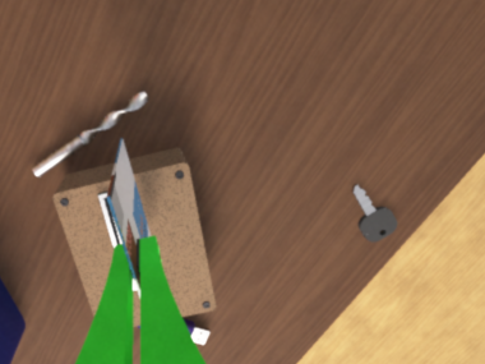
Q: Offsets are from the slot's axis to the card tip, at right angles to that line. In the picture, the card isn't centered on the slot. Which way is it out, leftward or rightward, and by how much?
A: Rightward, 8 mm
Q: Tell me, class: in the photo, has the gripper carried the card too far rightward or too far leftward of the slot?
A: It has carried it too far rightward.
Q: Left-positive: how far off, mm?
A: -8 mm
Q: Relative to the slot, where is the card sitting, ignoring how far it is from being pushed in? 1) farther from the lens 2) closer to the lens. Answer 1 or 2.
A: 2
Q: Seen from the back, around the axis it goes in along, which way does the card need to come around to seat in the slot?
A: Clockwise
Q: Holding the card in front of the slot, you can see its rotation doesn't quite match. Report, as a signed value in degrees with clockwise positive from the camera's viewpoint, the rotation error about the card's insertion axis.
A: -2 degrees
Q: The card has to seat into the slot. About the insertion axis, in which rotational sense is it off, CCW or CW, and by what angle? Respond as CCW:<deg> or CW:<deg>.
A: CCW:2
